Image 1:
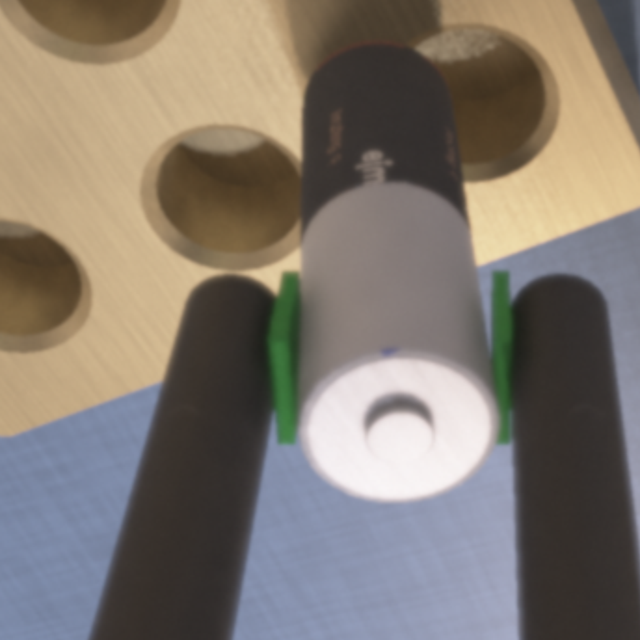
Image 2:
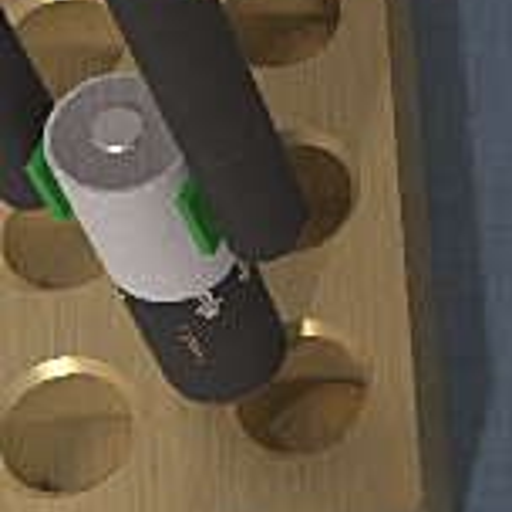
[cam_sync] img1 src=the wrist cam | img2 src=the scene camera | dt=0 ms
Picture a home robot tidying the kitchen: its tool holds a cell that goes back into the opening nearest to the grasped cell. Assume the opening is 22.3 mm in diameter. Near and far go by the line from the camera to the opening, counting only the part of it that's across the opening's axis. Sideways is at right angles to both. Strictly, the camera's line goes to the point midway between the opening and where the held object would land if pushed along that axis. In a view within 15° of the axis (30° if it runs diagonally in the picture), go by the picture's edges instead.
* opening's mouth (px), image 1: (468, 105)
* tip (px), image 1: (377, 107)
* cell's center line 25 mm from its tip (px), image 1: (383, 201)
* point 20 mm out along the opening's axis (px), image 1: (467, 181)
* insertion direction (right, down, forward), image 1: [0.00, -0.59, 0.81]
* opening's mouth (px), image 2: (297, 388)
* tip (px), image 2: (224, 350)
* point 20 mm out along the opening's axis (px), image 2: (262, 335)
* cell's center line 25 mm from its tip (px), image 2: (190, 280)
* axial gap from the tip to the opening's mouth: 4.2 mm
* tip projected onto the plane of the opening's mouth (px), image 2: (231, 361)
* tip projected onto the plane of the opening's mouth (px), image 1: (378, 92)
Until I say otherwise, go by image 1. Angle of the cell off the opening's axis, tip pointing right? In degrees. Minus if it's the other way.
-5
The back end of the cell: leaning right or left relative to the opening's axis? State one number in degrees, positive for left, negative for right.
-5
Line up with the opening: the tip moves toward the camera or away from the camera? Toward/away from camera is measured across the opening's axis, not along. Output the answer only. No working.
away
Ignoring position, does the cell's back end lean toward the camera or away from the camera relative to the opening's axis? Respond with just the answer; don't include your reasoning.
toward
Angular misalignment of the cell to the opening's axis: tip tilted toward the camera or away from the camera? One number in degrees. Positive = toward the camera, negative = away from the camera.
-2
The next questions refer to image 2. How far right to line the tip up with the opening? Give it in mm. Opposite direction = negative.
6.4
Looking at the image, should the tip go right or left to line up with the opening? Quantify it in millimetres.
6.4 mm right
